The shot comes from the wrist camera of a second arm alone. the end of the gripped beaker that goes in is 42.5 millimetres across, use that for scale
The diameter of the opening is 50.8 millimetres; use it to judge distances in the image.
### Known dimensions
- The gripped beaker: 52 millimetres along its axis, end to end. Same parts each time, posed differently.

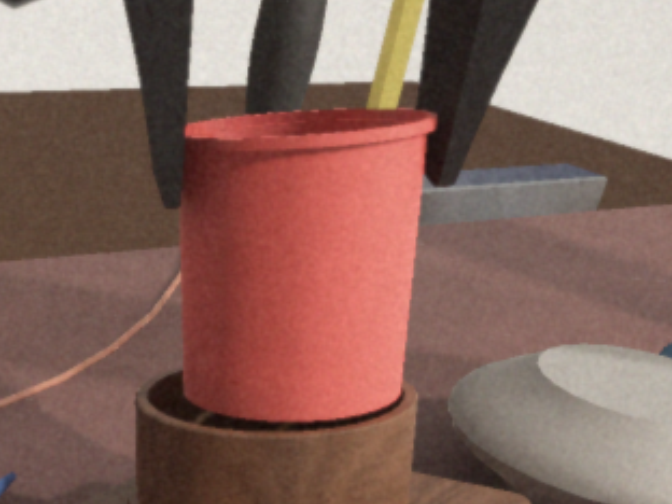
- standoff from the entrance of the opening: 0.6 mm

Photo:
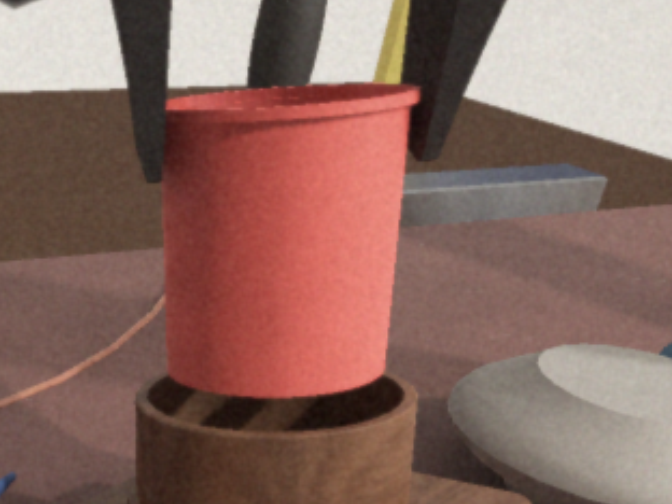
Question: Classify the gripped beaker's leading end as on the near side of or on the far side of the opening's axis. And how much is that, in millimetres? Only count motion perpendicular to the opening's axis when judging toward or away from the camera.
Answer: 0.0 mm
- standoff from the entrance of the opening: 5.5 mm

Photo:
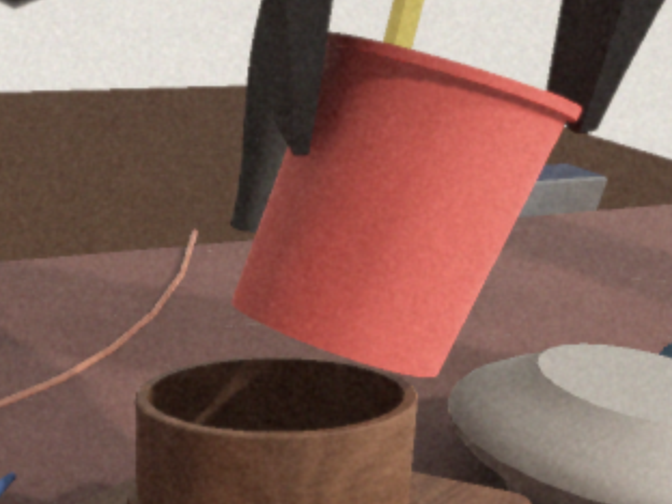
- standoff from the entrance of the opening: 10.9 mm

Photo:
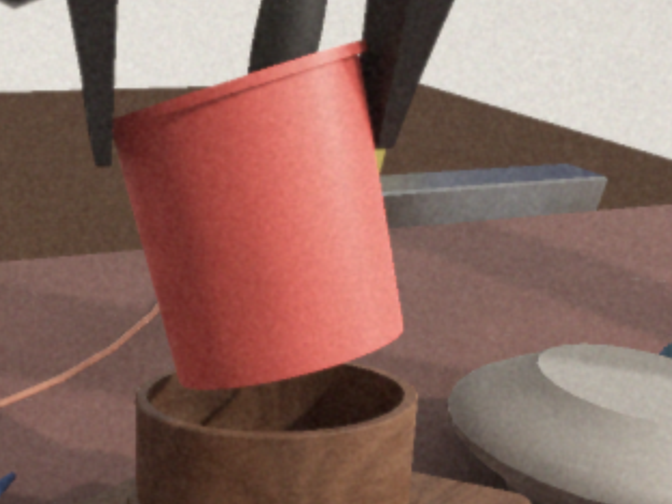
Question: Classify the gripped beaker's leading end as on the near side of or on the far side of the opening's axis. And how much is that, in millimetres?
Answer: 8.7 mm to the near side
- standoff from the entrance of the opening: 10.4 mm

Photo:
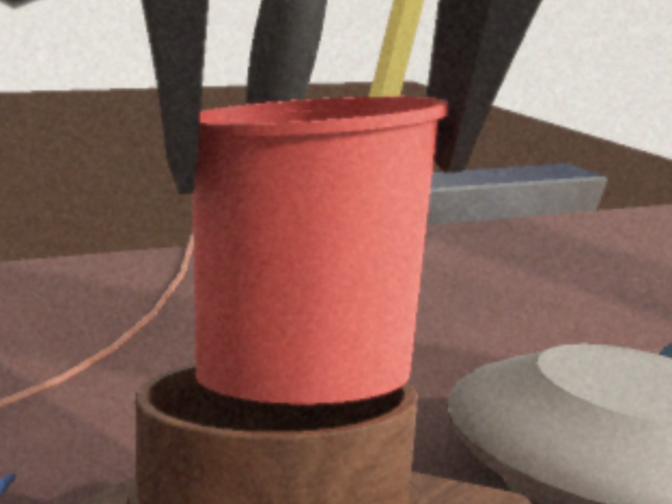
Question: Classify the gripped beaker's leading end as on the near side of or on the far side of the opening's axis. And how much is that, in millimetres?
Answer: 6.2 mm to the far side
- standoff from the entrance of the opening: 2.3 mm

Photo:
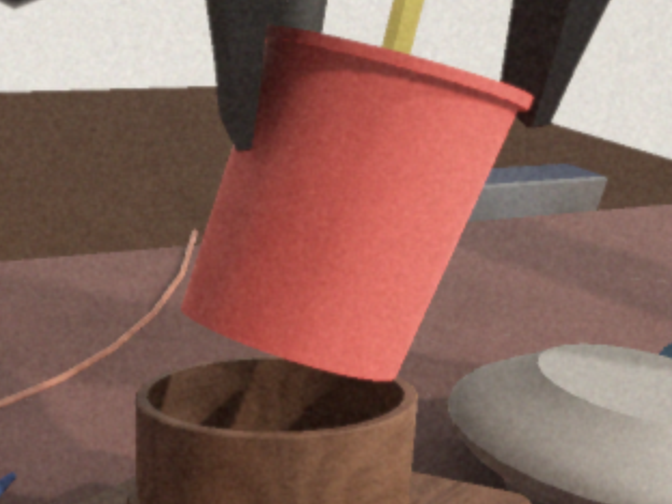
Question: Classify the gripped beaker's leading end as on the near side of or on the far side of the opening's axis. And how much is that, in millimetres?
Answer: 9.0 mm to the near side
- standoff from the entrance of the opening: 13.2 mm

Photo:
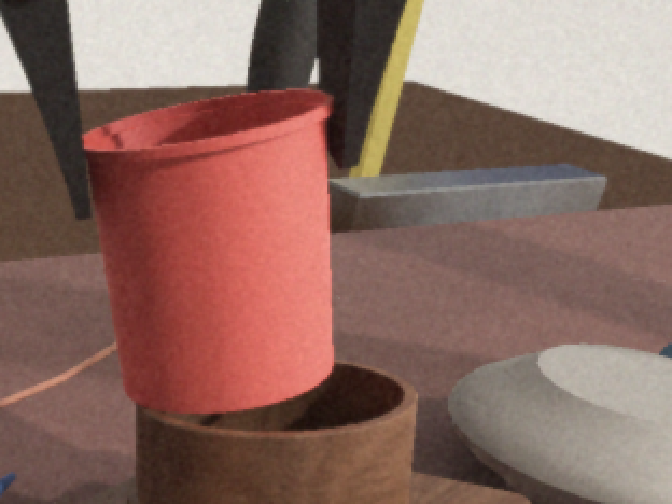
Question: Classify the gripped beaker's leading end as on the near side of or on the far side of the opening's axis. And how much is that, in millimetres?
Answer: 3.9 mm to the far side
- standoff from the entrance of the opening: 2.8 mm

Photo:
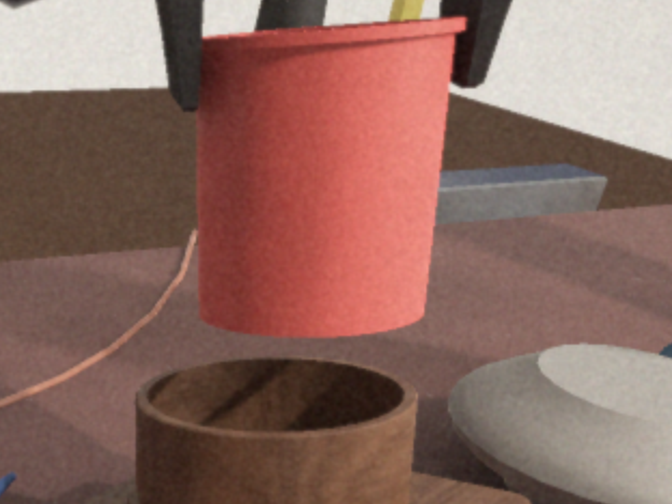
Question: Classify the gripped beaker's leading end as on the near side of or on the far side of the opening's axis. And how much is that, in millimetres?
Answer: 0.1 mm to the near side
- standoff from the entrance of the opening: 16.7 mm
